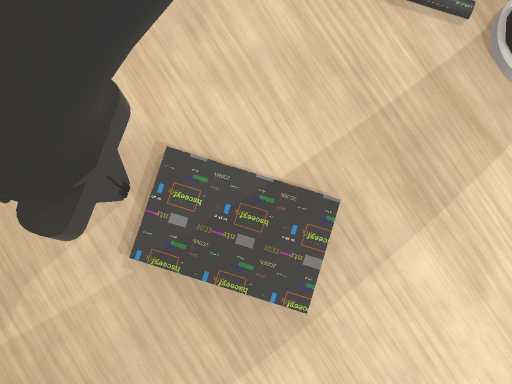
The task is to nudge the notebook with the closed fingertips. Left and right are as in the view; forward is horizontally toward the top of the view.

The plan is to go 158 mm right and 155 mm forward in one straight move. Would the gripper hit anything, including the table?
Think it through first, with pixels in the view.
Path of the gripper's tip: [117, 188] to [308, 8]
Height above the table: 6 mm to 6 mm
After 39 mm, a finger hits the notebook at [164, 153].
Answer: Yes
